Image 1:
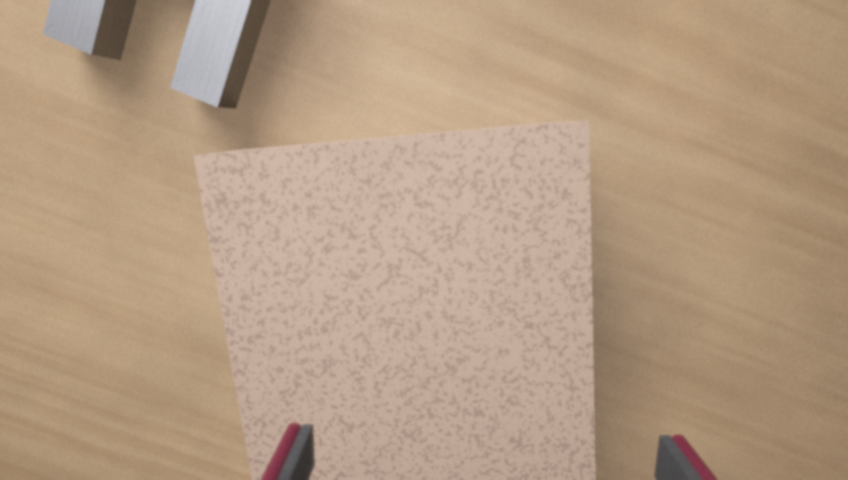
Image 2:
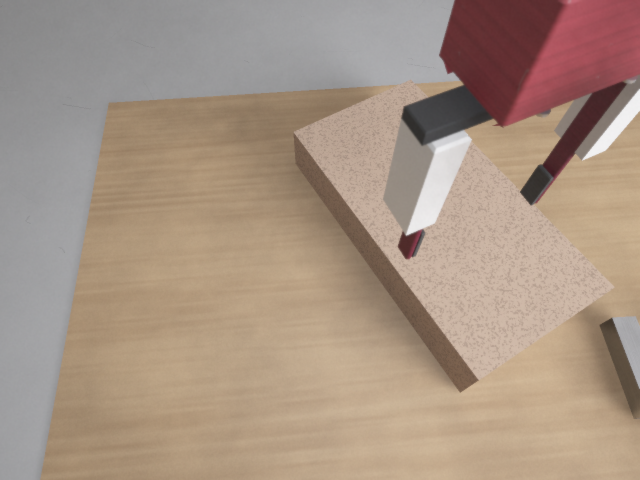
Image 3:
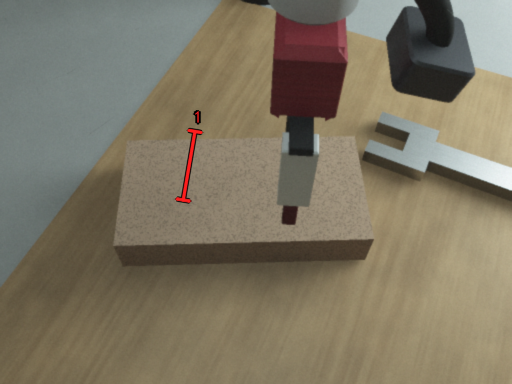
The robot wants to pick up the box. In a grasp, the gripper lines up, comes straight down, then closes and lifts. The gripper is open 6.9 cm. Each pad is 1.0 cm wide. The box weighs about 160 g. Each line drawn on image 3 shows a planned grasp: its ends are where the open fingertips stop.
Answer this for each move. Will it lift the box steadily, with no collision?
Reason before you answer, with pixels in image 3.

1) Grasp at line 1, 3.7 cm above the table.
Open fingertips: (183, 200) and (194, 131)
Way in: clear.
Between the pads: nothing. They close 0.3 cm short of it.
Answer: No
